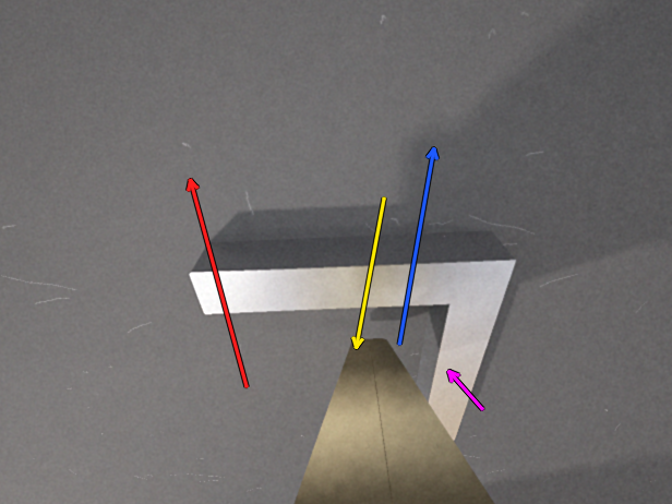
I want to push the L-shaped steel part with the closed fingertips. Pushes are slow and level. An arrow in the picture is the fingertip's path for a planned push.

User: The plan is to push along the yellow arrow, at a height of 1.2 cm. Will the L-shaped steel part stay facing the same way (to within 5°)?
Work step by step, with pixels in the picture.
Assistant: The push goes from (384, 198) to (356, 347).
In the picture, it goes mostly down.
The center of mass is at (402, 323). Projected to the push's height, it's at (404, 331).
The push's line passes left of the center of mass.
Pushing down, left of the center of mass, turns it counterclockwise.
Answer: No.
